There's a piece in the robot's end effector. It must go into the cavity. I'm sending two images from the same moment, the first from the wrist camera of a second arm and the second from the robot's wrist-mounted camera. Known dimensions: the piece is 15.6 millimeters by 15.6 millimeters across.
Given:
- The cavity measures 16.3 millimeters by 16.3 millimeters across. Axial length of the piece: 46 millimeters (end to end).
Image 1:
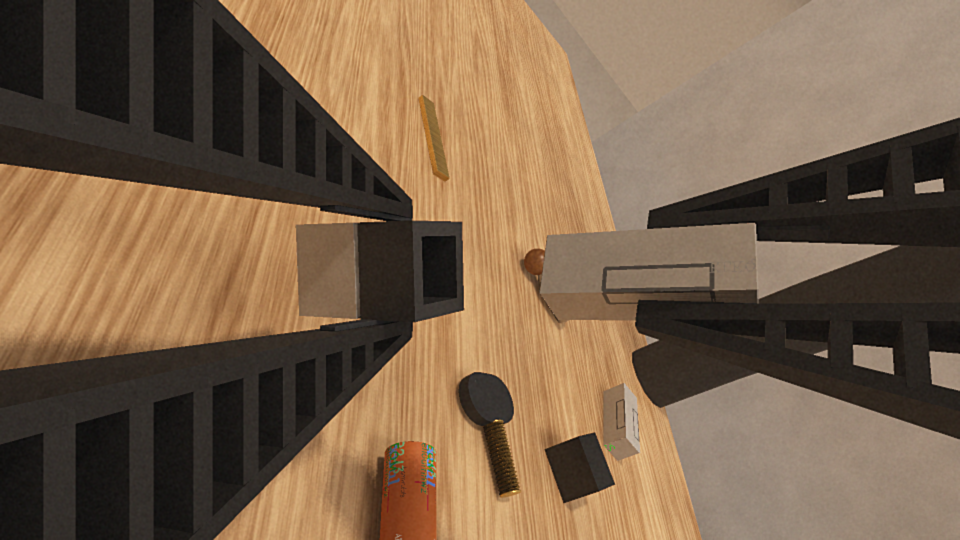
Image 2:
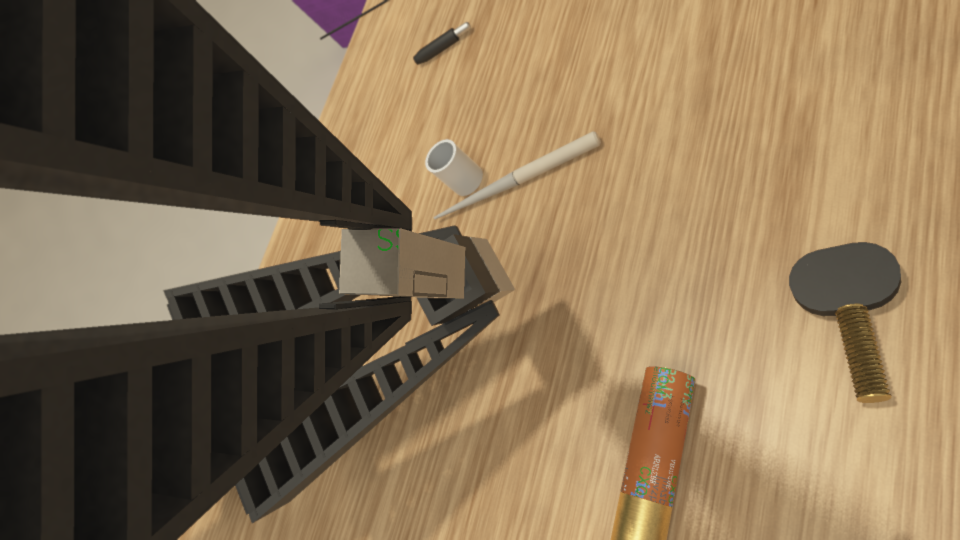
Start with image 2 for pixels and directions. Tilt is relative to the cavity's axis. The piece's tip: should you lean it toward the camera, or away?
toward

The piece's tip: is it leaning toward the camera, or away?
away

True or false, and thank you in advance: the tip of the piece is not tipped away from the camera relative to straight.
False

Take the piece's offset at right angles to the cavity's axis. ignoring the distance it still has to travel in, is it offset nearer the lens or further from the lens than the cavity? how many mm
nearer the lens, 11 mm

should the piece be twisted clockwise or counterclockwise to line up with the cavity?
counterclockwise

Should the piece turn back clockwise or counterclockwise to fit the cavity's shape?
counterclockwise

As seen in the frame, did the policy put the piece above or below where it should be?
Above

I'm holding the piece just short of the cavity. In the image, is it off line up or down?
up

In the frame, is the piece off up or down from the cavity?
up

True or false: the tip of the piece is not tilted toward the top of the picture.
True

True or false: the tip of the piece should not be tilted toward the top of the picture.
False

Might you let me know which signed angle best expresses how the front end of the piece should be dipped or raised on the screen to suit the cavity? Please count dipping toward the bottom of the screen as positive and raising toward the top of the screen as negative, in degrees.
-4°
